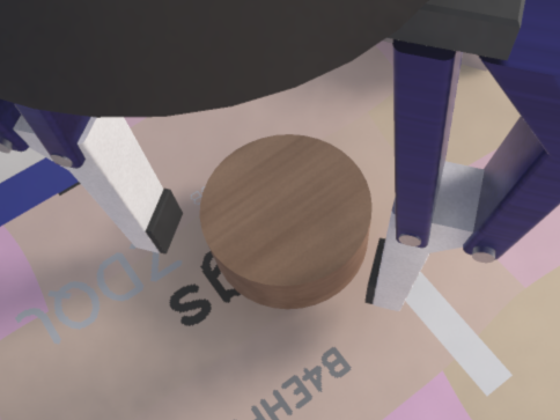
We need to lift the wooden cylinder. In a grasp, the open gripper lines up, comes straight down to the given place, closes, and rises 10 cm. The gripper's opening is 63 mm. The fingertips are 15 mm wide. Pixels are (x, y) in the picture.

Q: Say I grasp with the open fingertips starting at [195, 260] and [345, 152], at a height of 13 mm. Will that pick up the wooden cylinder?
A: Yes.
